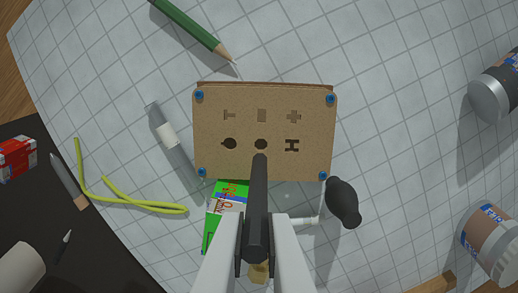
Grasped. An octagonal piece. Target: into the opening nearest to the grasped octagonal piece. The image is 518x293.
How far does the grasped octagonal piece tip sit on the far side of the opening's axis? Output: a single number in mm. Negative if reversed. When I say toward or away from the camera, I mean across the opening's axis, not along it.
-0.1
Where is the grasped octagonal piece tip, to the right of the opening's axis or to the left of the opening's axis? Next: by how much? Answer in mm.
0.1 mm left
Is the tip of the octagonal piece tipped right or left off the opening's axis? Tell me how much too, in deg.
0.1° right
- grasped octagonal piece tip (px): (259, 159)
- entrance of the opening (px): (260, 145)
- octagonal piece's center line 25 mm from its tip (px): (258, 176)
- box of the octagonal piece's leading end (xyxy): [252, 152, 267, 166]
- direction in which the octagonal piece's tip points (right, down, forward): [0.02, -0.30, 0.95]
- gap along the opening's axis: 29.6 mm
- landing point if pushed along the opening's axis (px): (260, 145)
